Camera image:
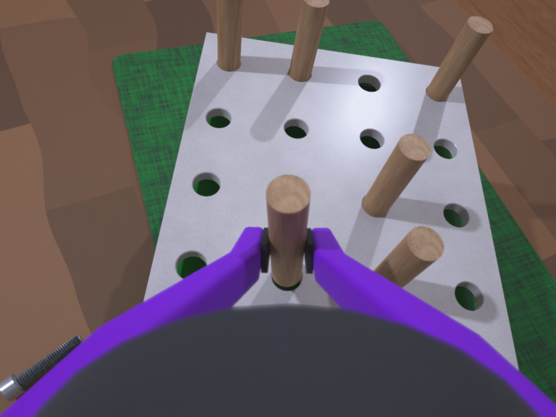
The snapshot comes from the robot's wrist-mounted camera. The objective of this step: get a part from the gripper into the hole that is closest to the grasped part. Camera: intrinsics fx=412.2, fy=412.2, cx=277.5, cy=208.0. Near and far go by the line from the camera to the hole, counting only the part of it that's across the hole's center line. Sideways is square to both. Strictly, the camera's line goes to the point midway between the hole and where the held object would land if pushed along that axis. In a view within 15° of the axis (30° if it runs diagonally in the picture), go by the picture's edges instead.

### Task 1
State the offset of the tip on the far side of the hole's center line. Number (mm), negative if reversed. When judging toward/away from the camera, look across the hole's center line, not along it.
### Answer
0.2

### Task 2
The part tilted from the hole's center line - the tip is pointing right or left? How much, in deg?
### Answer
Right, 7 degrees

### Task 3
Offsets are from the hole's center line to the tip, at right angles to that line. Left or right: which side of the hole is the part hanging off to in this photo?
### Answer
left

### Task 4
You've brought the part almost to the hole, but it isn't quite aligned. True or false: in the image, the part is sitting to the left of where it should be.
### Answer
True

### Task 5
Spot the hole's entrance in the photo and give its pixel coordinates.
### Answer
(287, 276)

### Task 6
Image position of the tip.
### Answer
(286, 272)

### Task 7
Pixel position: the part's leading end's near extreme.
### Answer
(281, 285)

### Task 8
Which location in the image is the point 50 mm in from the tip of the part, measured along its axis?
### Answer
(287, 209)

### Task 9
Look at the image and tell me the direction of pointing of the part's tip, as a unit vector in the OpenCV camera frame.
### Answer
[0.01, 0.48, 0.88]

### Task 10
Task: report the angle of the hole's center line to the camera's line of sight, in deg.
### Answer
21 degrees

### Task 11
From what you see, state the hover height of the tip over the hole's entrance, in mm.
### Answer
3.0 mm

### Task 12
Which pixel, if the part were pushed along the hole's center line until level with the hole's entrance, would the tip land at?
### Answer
(285, 274)
